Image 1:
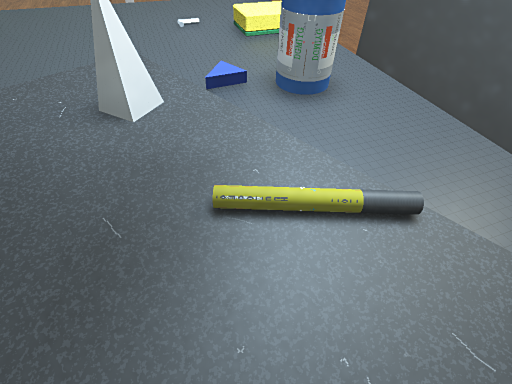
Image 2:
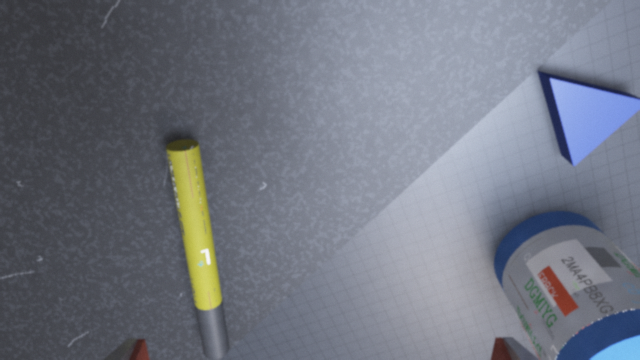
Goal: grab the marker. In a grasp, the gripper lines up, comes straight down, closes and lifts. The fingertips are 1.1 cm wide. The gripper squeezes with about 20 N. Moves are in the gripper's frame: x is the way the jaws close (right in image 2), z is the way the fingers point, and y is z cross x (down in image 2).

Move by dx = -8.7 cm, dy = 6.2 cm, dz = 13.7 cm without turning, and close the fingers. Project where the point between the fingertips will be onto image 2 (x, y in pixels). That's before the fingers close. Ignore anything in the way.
[167, 245]

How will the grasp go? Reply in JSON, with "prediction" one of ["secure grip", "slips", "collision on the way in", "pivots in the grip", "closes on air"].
{"prediction": "secure grip"}
